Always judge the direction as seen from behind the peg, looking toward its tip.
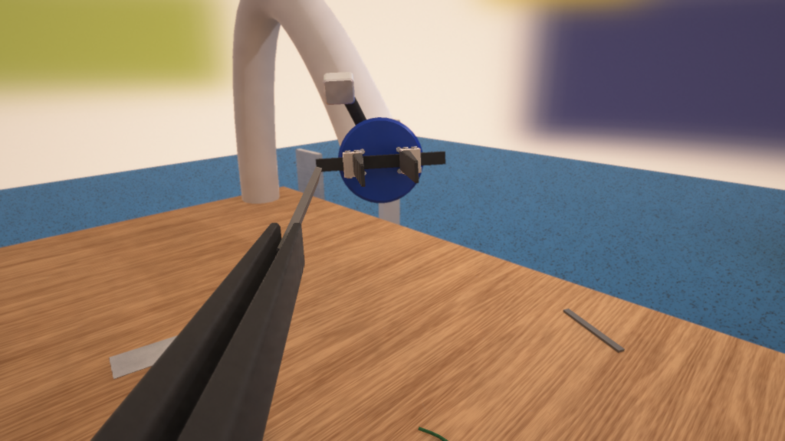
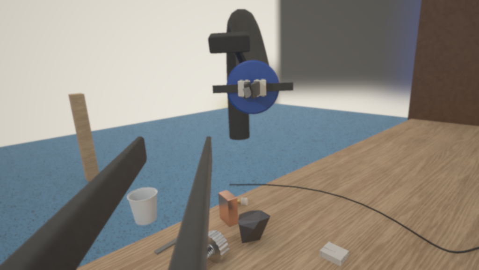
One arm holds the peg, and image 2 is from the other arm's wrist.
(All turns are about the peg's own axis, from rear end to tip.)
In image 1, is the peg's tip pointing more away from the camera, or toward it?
away
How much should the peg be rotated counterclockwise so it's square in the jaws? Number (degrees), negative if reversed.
17
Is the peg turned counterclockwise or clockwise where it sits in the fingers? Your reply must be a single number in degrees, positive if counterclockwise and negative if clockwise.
-17
